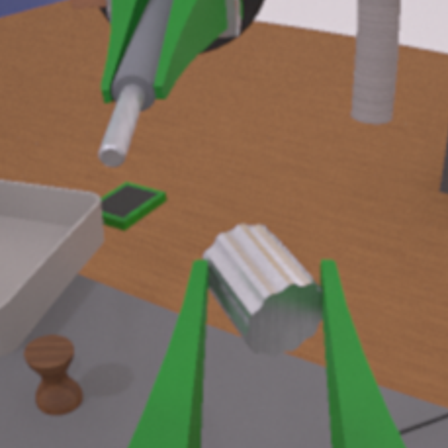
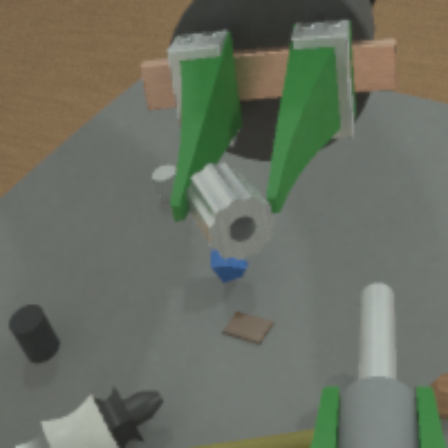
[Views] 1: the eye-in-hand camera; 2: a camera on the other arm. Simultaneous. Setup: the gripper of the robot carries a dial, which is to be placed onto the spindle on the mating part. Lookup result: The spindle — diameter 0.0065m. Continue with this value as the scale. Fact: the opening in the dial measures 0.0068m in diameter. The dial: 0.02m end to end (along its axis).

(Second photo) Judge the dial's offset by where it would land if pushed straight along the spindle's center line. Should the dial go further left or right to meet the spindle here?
right
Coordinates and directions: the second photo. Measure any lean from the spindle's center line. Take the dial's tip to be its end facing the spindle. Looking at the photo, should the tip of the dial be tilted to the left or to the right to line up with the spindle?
To the left.
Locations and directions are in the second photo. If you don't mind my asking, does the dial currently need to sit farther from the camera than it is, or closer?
closer
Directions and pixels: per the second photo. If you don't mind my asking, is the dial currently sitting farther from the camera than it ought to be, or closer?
farther
